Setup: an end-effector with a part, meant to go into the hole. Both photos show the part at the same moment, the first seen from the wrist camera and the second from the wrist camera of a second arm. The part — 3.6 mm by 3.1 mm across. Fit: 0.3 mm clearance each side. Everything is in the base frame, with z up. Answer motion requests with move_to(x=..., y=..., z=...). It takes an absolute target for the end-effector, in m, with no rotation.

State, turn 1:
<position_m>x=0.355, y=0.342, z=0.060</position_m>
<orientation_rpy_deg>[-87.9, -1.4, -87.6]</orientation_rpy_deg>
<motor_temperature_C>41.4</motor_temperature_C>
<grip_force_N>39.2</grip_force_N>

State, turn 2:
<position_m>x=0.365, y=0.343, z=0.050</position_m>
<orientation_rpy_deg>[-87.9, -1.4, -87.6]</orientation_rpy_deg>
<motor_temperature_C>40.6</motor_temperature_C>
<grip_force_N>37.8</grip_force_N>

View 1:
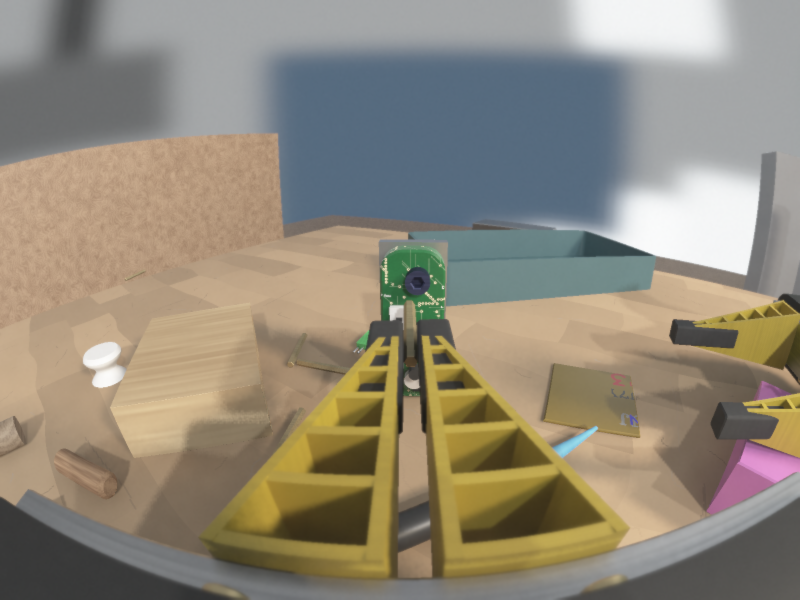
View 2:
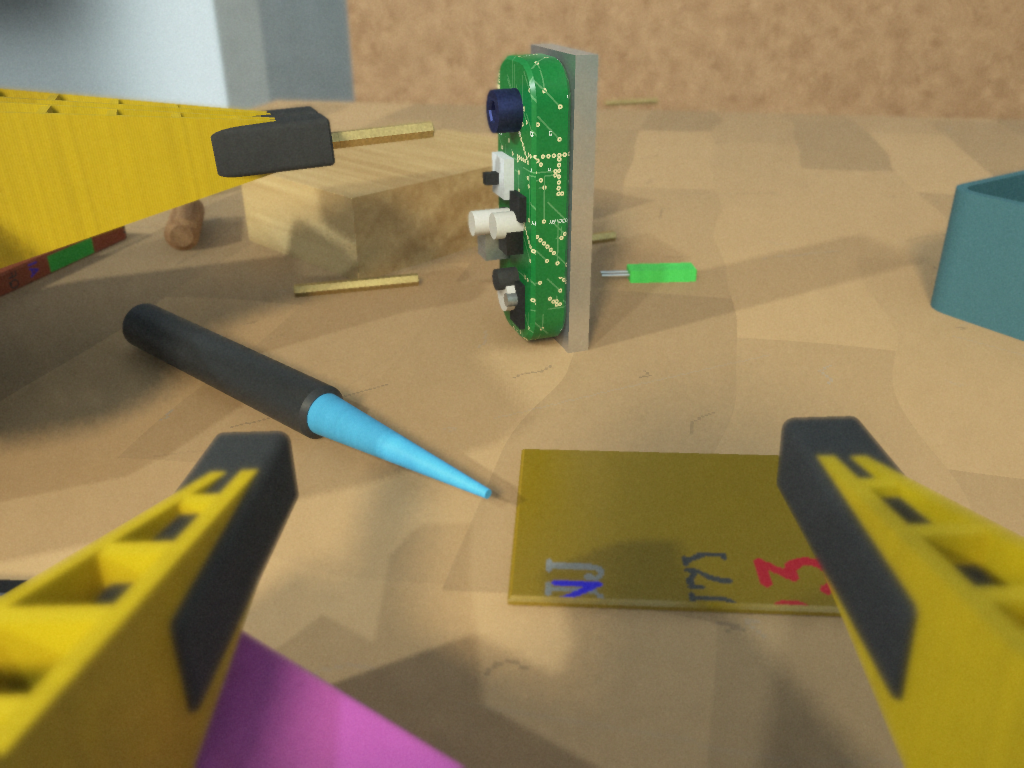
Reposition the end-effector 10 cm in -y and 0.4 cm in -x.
move_to(x=0.361, y=0.243, z=0.050)
